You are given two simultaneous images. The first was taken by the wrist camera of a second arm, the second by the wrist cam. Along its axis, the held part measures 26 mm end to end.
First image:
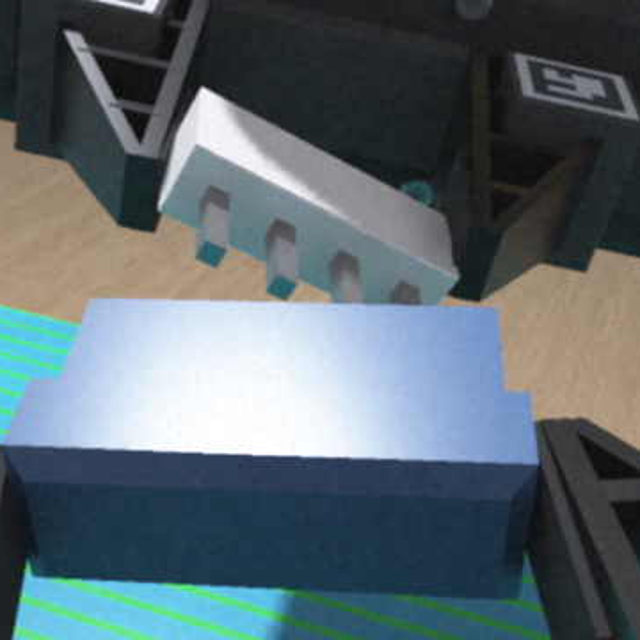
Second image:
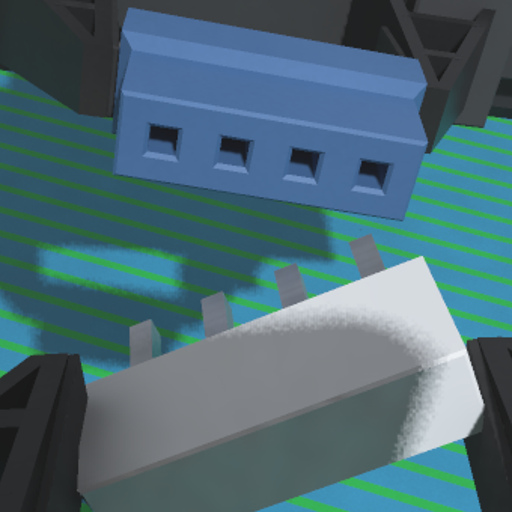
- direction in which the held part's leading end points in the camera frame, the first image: [0.00, 0.66, -0.75]
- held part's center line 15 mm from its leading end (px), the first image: [311, 229]
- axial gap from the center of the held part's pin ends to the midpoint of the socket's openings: 17 mm

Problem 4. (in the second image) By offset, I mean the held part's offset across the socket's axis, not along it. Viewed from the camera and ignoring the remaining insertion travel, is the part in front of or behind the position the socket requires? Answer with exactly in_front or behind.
behind

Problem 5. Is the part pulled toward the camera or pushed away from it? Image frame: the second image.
pushed
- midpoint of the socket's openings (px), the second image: [268, 160]
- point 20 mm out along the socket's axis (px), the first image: [309, 237]
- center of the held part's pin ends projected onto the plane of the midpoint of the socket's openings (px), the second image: [252, 207]
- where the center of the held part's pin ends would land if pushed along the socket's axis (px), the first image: [302, 407]
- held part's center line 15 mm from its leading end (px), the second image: [270, 381]

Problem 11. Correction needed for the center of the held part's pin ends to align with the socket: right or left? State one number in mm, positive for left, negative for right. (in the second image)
-2

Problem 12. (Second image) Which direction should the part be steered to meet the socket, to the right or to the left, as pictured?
It should be steered to the right.

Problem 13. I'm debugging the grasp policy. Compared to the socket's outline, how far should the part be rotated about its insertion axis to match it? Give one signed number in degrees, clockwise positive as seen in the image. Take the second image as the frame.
31°

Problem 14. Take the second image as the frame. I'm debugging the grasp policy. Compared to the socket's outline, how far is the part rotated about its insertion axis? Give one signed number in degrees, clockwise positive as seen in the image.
-31°

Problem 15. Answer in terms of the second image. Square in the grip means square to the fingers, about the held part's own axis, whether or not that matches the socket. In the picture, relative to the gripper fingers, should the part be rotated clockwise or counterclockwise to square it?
It should be rotated clockwise.

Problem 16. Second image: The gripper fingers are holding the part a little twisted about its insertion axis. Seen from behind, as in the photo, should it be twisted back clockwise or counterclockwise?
Clockwise
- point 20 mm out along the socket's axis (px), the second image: [271, 253]
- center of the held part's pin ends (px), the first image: [315, 304]
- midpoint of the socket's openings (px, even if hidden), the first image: [292, 350]
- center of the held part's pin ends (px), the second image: [252, 290]

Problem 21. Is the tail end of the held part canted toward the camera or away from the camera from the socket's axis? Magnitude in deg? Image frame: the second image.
0 degrees
